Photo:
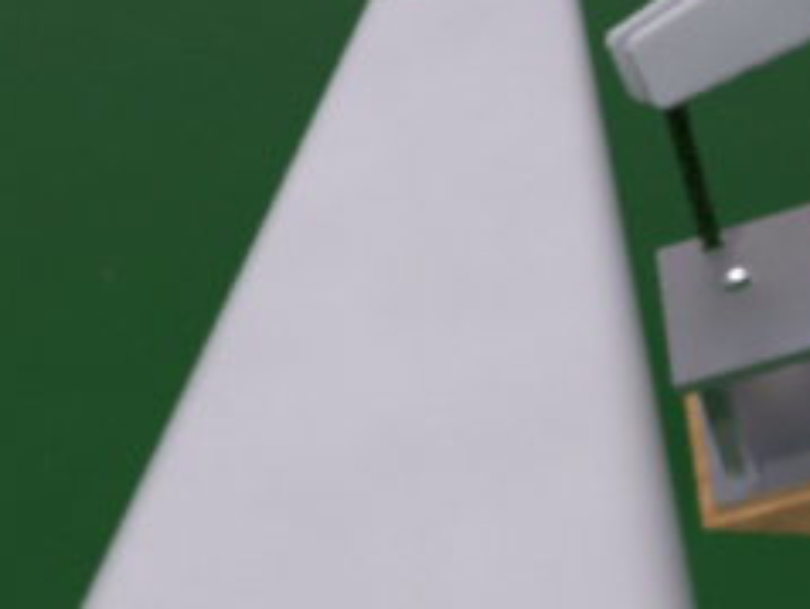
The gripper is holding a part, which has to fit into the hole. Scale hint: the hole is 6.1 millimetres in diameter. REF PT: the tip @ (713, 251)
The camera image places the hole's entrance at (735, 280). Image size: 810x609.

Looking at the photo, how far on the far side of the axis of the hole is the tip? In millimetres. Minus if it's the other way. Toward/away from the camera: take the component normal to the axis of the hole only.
11.0
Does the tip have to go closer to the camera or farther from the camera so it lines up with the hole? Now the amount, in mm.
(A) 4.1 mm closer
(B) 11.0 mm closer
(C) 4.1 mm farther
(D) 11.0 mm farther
B
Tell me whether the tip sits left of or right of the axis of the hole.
left
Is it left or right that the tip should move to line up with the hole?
right
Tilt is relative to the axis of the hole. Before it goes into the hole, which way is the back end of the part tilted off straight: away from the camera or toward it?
The back end is tilted 21.9° away from the camera.
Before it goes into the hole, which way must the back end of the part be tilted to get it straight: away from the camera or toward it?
The back end must be tilted 21.9° toward the camera.
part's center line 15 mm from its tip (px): (692, 172)
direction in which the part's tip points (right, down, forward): [0.27, 0.96, 0.03]
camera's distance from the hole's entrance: 26.4 cm
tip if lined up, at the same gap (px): (732, 270)
